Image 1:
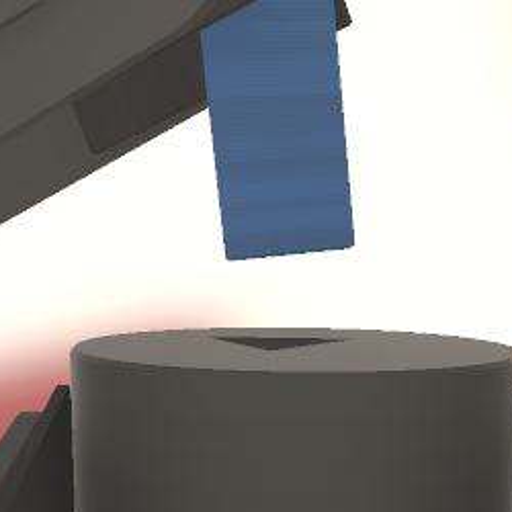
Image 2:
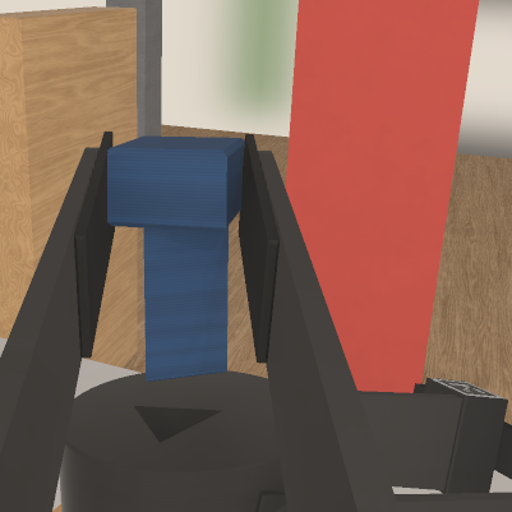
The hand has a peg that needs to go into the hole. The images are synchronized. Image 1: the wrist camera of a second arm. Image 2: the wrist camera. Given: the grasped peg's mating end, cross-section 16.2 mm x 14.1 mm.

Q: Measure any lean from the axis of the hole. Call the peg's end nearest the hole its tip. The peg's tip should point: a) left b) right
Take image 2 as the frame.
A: b
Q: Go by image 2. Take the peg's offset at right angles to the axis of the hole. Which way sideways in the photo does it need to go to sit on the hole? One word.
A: left
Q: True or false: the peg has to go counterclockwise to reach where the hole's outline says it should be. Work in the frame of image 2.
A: True.
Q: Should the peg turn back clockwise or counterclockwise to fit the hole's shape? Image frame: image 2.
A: counterclockwise
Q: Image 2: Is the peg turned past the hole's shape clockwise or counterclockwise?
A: clockwise
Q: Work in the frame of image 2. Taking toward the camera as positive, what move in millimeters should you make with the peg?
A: 0.7 mm
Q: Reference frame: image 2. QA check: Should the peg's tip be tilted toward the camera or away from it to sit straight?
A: The tip should be tilted 6° toward the camera.
